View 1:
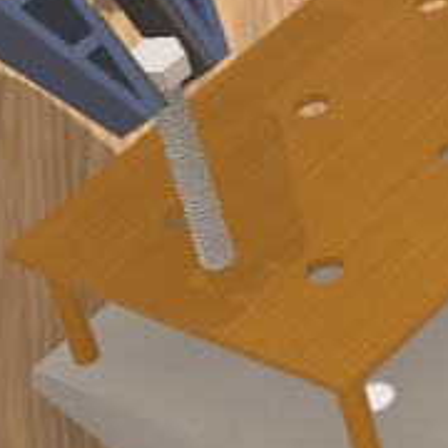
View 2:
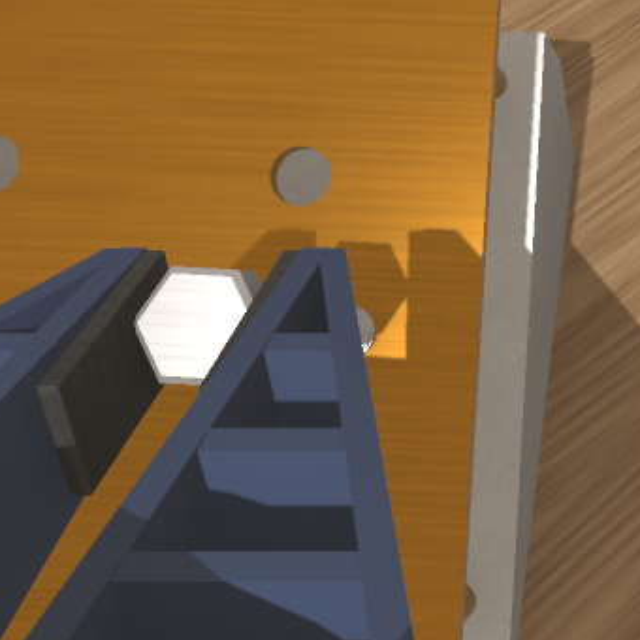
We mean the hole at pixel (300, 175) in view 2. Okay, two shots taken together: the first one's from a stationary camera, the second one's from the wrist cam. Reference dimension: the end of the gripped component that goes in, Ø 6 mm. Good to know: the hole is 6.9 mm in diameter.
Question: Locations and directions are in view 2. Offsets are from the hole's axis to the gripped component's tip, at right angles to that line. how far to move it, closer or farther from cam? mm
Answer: farther, 10.3 mm
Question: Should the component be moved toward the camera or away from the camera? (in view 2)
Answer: away from the camera
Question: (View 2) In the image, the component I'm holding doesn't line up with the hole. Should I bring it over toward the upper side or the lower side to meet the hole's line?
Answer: upper
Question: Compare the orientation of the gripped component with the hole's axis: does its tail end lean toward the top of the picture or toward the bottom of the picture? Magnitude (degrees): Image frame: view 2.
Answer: 0°
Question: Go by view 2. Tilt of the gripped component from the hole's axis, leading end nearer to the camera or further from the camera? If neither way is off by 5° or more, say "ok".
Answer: ok
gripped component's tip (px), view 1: [218, 260]
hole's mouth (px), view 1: [324, 269]
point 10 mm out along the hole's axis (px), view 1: [310, 222]
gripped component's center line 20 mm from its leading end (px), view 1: [188, 166]
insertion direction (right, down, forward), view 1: [0.24, 0.79, 0.57]
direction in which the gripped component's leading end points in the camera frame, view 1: [0.24, 0.79, 0.57]
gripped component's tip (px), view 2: [349, 331]
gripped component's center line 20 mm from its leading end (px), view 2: [290, 329]
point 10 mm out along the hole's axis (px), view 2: [270, 163]
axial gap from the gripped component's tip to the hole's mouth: 1.2 mm
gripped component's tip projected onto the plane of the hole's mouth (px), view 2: [352, 331]
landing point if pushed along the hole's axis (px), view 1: [220, 266]
